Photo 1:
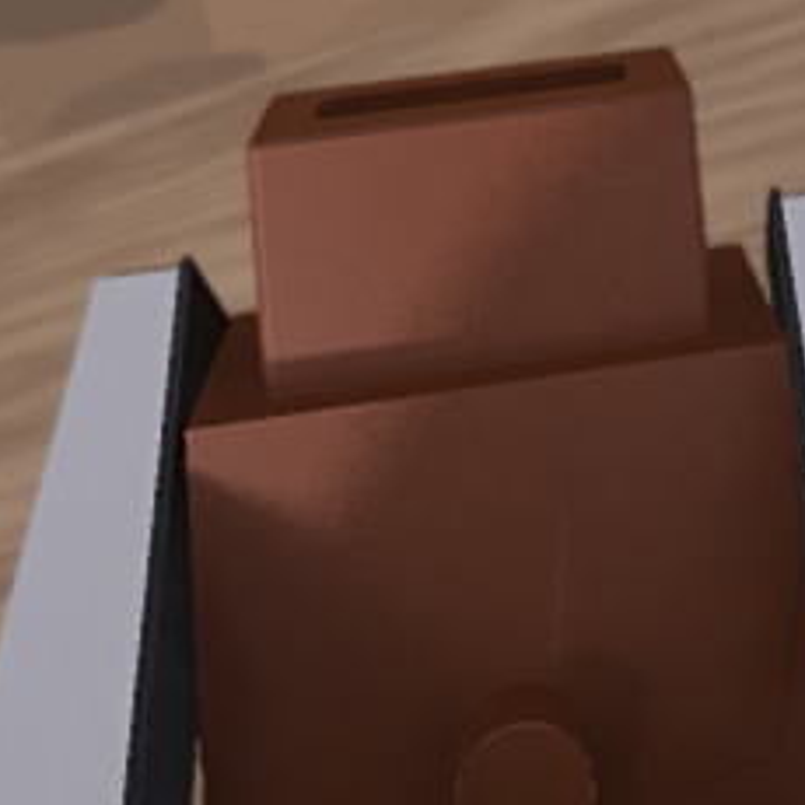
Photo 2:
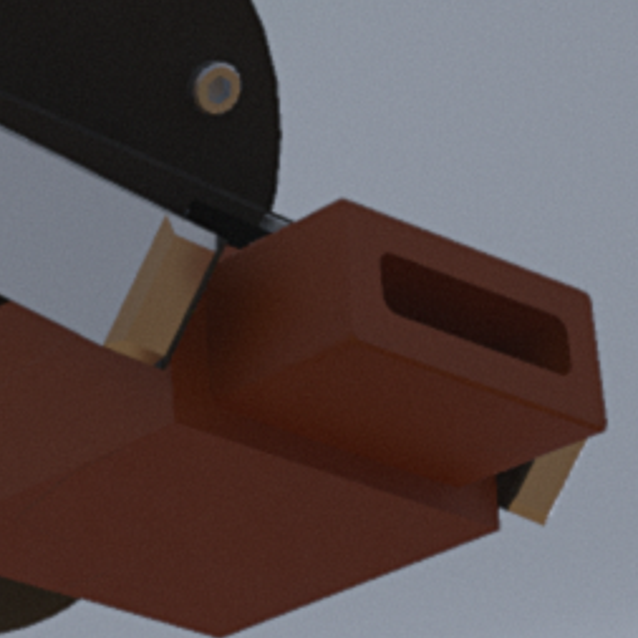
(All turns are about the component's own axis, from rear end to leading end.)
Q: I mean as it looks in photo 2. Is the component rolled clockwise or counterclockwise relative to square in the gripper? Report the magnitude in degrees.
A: counterclockwise, 4 degrees
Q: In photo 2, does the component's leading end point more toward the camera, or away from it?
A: toward
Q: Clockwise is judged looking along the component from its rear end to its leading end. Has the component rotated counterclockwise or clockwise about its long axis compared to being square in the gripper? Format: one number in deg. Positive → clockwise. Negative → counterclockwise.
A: 4
